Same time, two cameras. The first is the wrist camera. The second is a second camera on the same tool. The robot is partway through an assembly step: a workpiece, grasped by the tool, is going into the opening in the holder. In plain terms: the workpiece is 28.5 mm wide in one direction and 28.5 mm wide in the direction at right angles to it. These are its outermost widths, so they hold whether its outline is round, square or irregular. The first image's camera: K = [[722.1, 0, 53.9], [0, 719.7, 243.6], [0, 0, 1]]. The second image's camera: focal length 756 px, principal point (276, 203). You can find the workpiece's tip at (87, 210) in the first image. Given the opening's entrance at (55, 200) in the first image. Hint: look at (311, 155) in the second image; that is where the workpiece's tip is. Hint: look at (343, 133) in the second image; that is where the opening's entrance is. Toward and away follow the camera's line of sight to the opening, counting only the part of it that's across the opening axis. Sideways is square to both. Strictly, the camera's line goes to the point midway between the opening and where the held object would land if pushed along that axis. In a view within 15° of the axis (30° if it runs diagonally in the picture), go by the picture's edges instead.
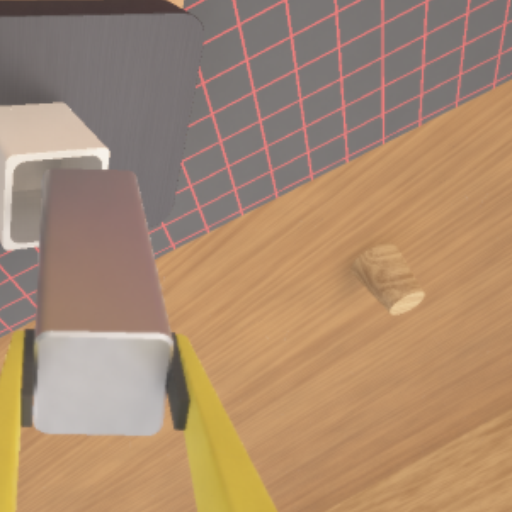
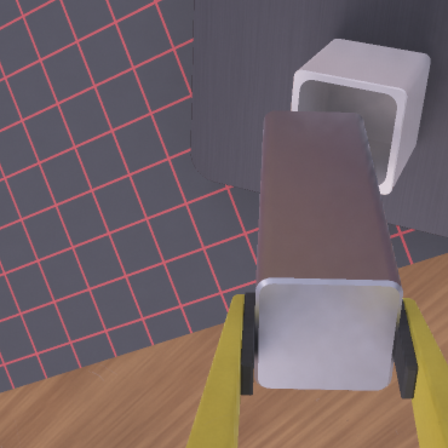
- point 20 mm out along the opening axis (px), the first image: (78, 231)
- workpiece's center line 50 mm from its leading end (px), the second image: (319, 251)
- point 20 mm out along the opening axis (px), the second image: (323, 158)
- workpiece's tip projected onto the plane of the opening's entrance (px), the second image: (324, 139)
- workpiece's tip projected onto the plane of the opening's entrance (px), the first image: (72, 190)

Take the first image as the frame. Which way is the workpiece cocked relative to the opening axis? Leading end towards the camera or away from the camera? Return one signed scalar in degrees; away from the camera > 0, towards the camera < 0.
14

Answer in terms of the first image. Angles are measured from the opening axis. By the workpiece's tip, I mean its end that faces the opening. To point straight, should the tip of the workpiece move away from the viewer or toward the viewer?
toward

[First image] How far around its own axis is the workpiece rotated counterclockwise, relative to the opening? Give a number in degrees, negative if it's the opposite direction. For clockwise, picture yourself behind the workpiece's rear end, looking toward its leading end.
2

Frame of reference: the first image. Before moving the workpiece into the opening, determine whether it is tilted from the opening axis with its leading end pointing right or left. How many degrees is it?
right, 15°

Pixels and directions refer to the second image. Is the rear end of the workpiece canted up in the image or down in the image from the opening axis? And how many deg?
down, 3°

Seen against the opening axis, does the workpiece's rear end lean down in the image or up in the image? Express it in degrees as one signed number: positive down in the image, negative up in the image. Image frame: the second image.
3
